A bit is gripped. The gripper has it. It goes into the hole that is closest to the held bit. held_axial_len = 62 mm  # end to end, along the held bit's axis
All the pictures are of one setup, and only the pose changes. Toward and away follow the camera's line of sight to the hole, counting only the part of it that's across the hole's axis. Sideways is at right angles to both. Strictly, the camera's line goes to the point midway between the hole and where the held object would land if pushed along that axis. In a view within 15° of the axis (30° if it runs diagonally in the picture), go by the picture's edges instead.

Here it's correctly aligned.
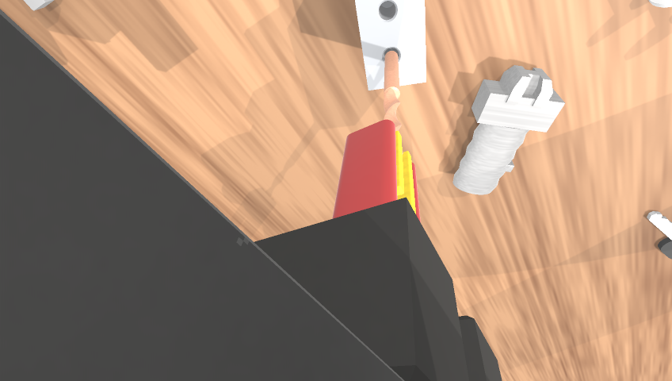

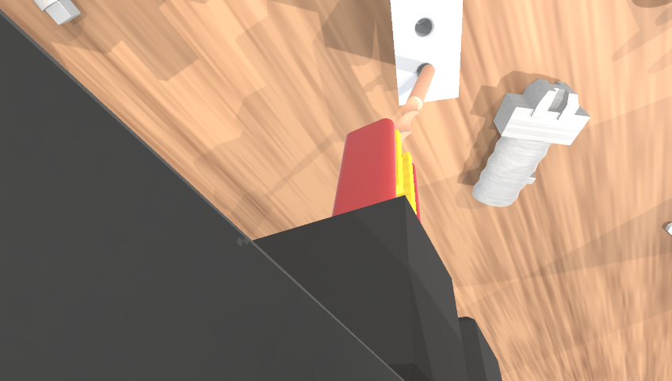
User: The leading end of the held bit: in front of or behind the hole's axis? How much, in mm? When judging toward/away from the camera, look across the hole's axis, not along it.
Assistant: in front, 0.3 mm
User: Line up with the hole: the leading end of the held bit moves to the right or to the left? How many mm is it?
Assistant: left, 1.2 mm
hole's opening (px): (424, 72)
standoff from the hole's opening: 0.6 mm

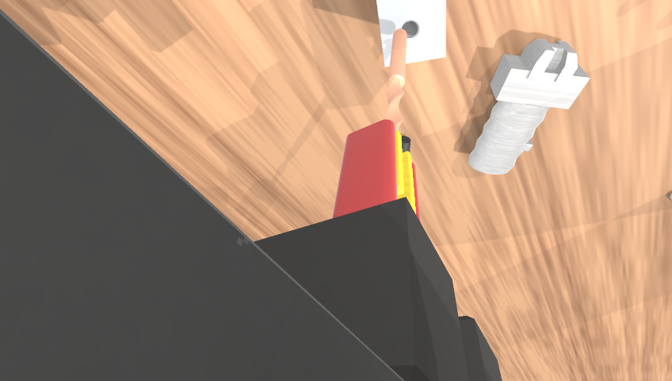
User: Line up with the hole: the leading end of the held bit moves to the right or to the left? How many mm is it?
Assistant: right, 3.1 mm
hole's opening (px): (409, 30)
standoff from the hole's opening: 3.9 mm

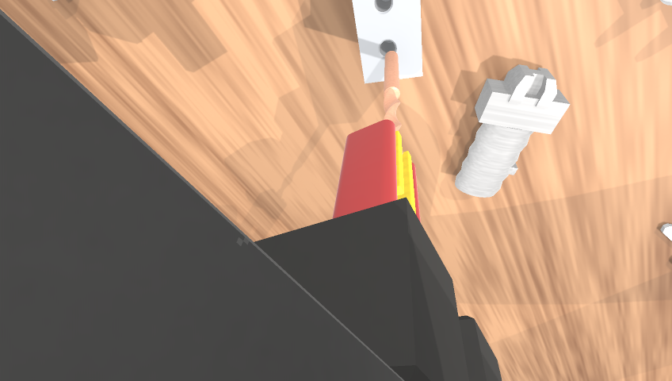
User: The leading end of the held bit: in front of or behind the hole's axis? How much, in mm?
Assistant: behind, 1.7 mm
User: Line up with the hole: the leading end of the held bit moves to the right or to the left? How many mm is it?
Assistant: left, 1.8 mm
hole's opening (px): (387, 49)
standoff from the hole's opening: 1.8 mm

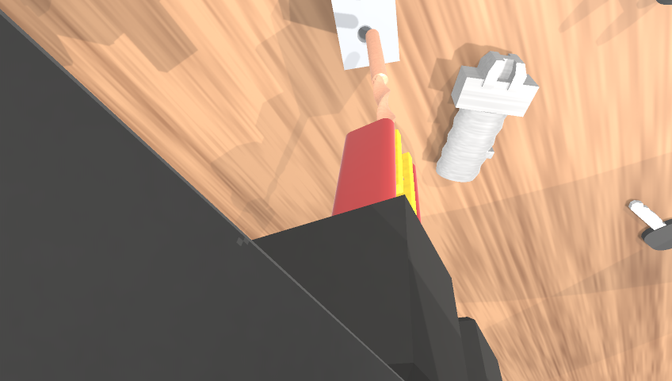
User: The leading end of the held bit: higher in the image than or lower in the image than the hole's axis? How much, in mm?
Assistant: higher, 2.4 mm
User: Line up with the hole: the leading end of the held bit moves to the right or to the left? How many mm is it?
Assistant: left, 2.8 mm
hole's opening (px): (364, 35)
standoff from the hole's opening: 8.8 mm
